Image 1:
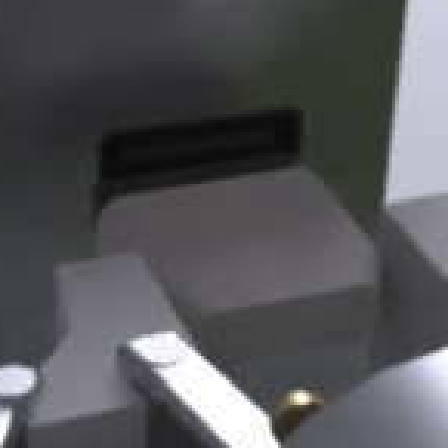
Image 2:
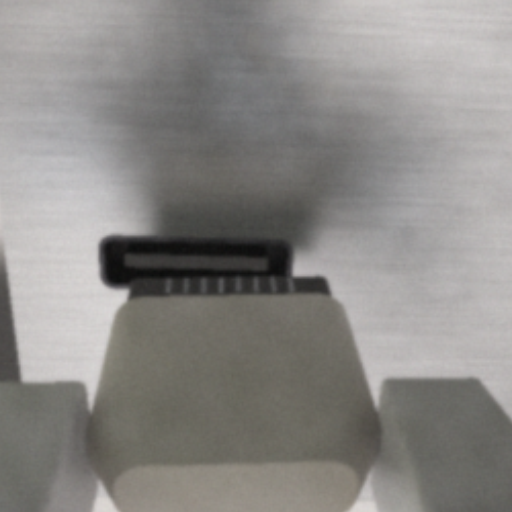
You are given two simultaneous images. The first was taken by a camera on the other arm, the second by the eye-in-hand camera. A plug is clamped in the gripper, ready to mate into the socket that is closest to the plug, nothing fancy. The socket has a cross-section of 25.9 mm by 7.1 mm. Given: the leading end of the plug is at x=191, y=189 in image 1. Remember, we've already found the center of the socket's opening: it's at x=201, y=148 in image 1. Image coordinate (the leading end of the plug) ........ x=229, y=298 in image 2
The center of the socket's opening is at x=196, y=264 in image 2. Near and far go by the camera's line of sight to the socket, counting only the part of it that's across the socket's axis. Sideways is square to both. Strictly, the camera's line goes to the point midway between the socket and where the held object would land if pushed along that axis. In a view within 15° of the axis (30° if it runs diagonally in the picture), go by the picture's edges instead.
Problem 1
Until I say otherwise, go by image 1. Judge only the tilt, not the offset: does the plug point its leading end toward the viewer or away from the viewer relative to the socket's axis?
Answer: Away

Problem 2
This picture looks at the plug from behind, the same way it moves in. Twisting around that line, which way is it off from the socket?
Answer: Counterclockwise.

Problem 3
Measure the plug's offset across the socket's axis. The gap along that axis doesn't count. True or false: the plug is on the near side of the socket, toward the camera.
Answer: True

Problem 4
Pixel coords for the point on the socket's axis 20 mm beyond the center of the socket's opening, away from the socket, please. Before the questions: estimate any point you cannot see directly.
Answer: x=258, y=225

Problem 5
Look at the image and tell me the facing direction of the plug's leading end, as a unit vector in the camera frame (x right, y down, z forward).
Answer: [-0.29, -0.52, 0.80]

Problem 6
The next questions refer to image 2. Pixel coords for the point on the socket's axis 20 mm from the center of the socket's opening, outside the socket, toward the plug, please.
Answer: x=188, y=342

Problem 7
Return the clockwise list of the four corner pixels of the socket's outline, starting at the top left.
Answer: x=102, y=239, x=289, y=244, x=285, y=289, x=105, y=284

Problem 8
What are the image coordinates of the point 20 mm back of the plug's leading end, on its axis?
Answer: x=233, y=398

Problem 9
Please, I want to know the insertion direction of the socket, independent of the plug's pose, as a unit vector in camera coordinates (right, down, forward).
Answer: [-0.02, -0.45, 0.89]

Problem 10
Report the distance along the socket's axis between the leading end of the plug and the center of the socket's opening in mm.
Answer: 9 mm

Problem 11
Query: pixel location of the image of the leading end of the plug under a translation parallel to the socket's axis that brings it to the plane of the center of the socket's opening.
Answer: x=229, y=265

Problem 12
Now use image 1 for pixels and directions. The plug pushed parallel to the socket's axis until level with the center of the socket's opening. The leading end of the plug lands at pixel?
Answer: x=166, y=154

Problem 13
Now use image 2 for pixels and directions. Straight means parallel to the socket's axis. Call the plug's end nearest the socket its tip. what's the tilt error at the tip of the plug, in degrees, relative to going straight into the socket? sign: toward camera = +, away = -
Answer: +2°

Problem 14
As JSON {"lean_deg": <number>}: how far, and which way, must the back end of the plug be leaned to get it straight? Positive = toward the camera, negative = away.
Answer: {"lean_deg": 2}
